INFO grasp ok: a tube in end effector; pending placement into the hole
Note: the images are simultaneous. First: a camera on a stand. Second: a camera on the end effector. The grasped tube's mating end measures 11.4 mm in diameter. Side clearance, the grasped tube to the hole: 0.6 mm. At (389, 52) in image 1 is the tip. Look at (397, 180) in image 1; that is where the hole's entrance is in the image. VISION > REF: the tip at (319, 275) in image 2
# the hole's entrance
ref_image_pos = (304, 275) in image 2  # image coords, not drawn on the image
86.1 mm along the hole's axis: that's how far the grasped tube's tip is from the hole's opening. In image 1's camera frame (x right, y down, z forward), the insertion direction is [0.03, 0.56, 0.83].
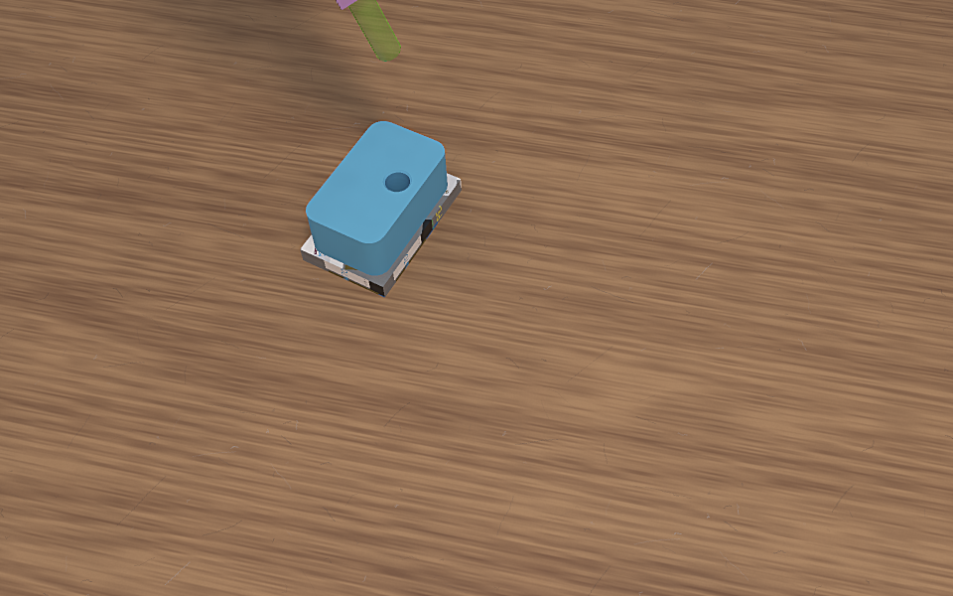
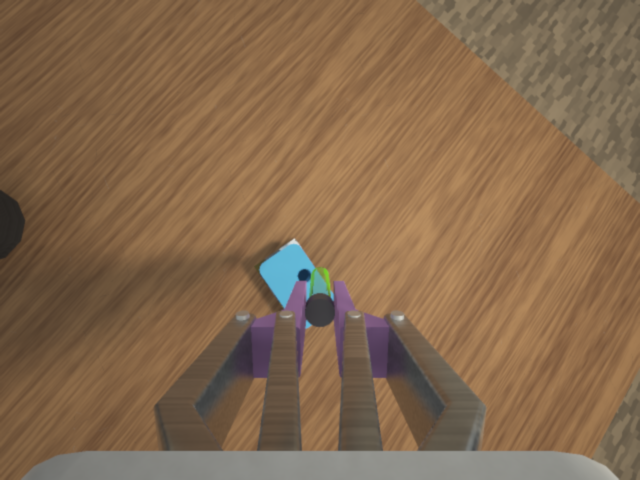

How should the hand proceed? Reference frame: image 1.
Tilt the tube's back end 17° to the right and 3° toward the viewer, pivoting on its tip. Shift the tube 4.5 mm to the left. Then slide it straight in.
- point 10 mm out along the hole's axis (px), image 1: (395, 167)
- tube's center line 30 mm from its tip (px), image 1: (361, 1)
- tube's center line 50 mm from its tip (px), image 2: (319, 308)
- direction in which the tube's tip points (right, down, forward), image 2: [0.00, -0.19, 0.98]
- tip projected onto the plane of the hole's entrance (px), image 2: (306, 271)
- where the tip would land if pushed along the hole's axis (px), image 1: (406, 180)
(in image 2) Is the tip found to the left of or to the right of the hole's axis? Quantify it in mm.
right, 1.7 mm
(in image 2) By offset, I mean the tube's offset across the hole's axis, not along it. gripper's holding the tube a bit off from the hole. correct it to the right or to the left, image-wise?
to the left
